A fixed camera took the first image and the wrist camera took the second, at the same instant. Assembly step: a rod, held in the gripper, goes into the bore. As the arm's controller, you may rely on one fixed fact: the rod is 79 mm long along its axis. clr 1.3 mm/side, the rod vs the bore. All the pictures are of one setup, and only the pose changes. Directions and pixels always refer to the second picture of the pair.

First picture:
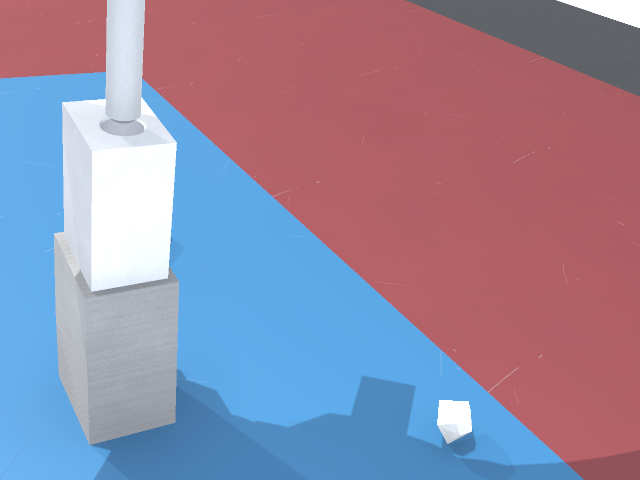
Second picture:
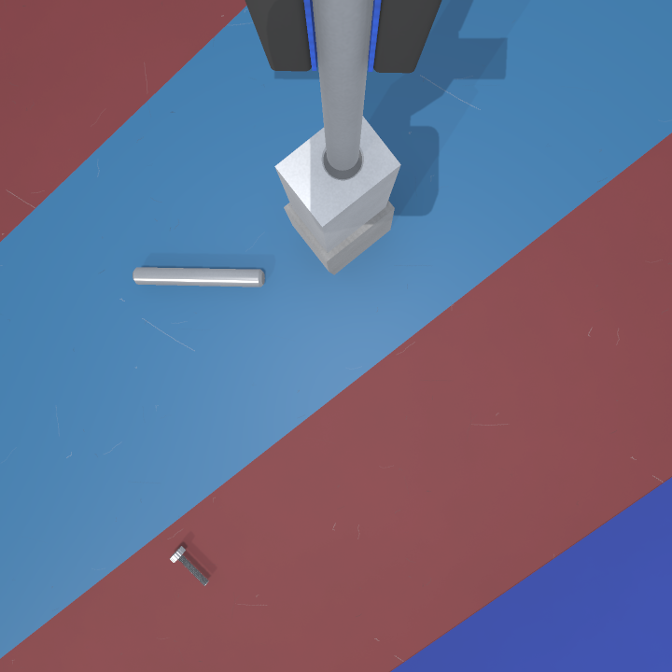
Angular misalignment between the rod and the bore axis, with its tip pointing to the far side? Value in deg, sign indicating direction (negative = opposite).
0
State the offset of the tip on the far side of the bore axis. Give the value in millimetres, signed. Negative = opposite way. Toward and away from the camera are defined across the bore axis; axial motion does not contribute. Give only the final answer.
0.0
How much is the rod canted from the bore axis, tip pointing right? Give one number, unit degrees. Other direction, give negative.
0
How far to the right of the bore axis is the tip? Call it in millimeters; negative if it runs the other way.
0.0

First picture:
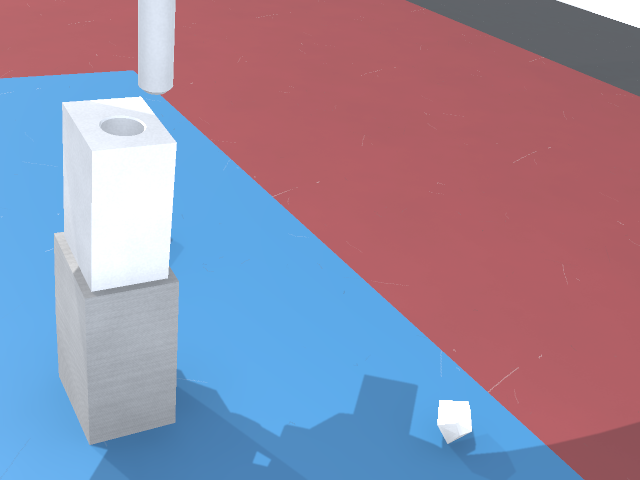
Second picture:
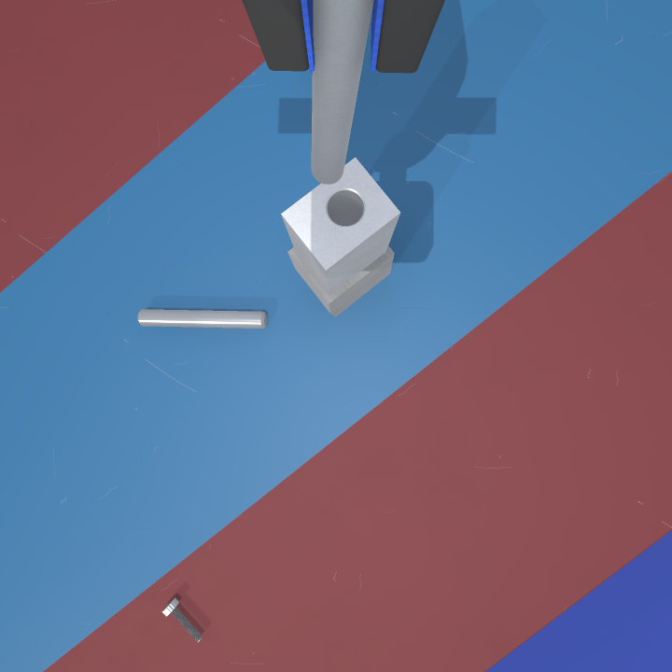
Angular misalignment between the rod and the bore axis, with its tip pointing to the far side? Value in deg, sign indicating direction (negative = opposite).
0
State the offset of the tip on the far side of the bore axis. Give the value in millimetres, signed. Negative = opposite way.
7.8
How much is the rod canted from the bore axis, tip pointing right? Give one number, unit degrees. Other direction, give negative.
-4
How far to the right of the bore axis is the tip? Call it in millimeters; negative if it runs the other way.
-5.8

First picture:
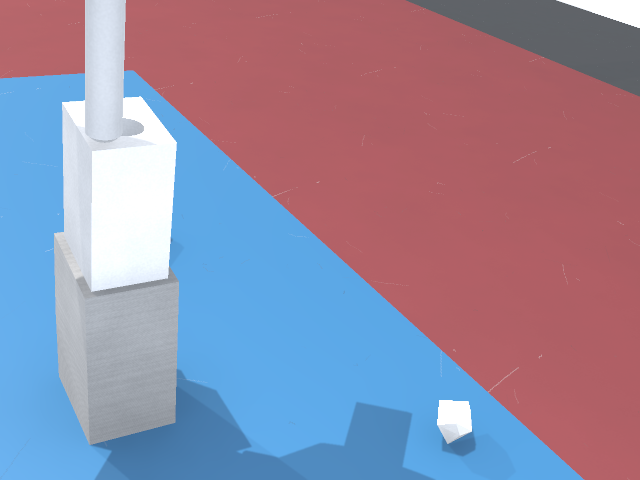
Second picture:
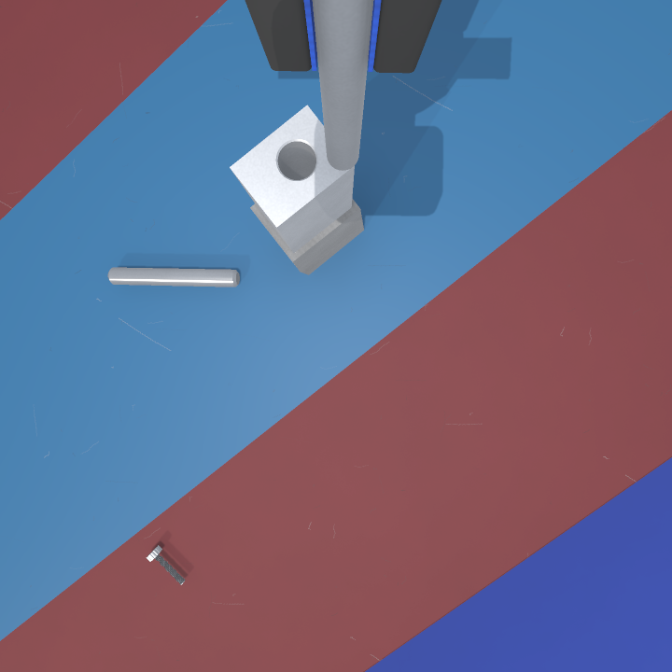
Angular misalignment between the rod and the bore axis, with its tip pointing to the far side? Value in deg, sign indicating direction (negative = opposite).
0
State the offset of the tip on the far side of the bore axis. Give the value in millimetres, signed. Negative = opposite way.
-2.1
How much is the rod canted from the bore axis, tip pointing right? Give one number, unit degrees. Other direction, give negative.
0
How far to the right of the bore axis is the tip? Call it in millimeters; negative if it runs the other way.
15.0

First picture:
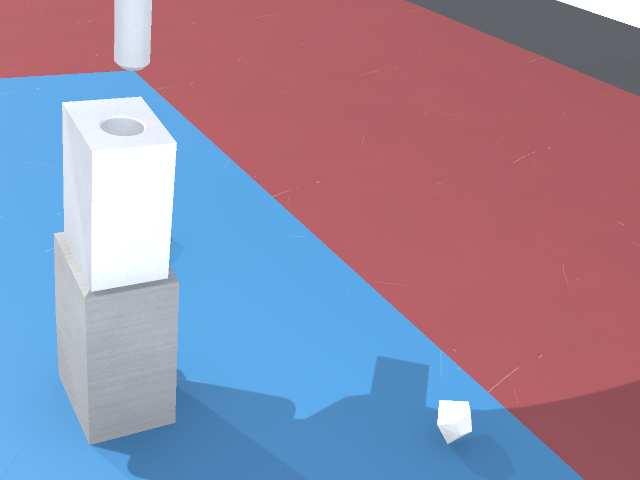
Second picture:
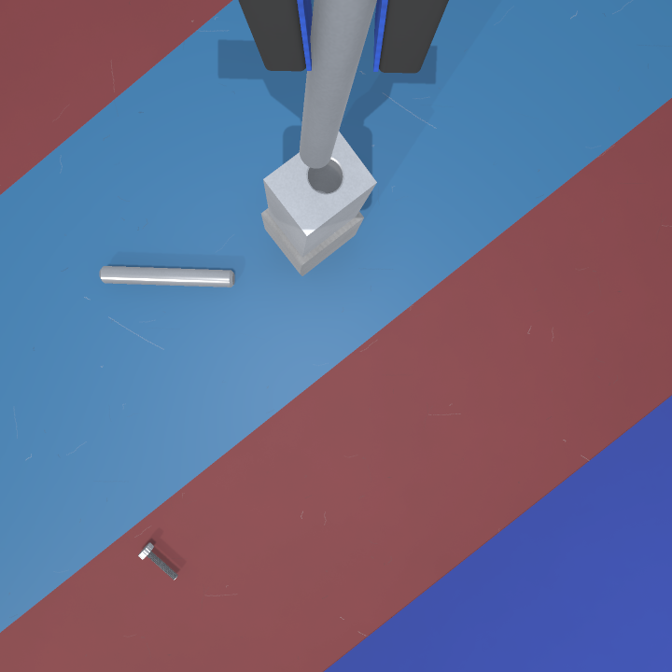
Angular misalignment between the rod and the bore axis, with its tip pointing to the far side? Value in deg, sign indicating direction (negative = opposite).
0
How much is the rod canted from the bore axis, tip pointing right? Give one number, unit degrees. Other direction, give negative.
-1
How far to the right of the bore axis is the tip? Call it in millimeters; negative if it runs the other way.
-4.8
